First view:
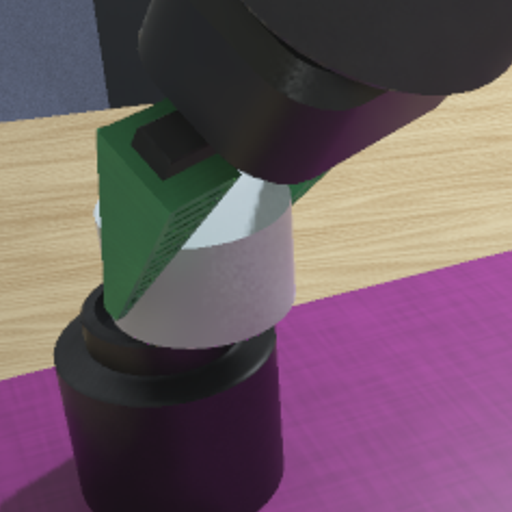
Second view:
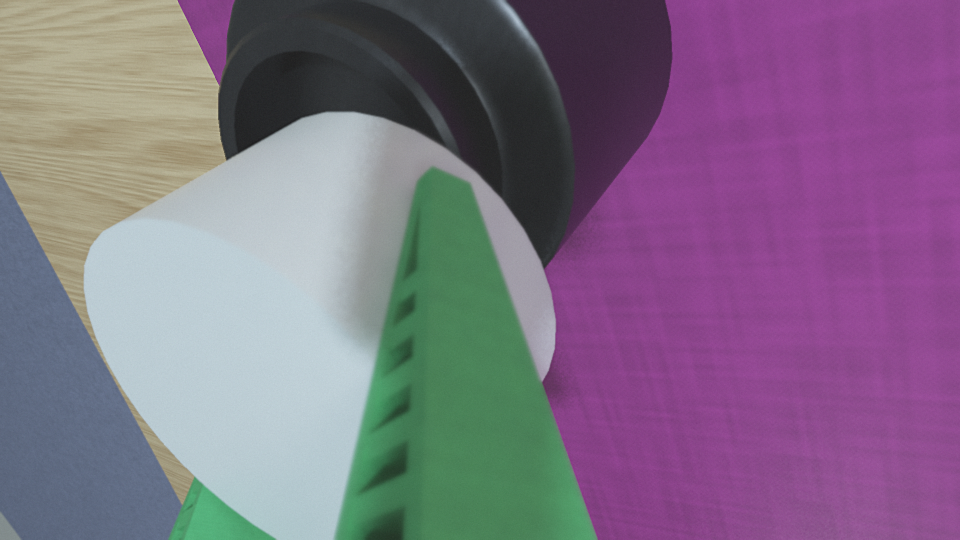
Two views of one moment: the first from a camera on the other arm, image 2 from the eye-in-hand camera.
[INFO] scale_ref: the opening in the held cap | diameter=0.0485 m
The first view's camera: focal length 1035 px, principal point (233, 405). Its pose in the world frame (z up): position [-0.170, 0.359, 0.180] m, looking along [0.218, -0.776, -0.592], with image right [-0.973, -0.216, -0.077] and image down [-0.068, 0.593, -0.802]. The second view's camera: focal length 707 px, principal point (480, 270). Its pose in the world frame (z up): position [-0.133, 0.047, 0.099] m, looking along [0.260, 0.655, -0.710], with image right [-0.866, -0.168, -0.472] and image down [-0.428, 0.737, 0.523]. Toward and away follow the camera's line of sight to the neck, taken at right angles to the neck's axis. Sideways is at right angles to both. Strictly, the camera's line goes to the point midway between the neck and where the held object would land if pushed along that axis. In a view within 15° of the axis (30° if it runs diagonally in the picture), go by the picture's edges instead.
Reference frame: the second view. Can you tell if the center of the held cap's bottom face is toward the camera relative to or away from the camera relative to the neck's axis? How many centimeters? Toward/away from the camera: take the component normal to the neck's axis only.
toward, 0.24 cm

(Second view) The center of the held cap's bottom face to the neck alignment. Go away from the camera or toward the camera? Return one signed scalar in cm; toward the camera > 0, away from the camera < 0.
-0.24

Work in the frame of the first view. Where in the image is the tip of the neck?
(159, 301)

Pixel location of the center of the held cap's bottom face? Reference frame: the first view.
(202, 297)

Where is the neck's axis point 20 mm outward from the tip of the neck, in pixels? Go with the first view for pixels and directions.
(150, 239)

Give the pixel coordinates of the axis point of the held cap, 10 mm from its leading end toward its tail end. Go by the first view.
(199, 266)

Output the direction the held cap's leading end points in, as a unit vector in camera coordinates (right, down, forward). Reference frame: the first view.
[0.08, 0.80, 0.59]

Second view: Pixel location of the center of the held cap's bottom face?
(391, 282)

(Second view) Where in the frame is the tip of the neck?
(333, 178)

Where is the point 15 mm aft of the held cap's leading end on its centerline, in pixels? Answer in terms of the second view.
(327, 343)

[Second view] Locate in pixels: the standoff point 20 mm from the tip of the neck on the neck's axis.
(238, 244)

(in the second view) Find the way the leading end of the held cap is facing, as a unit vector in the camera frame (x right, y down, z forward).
[0.47, -0.52, 0.71]

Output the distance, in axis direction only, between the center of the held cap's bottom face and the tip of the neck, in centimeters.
0.64 cm

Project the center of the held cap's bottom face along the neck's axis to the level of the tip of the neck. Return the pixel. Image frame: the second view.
(414, 259)

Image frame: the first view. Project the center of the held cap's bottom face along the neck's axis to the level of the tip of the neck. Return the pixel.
(204, 317)
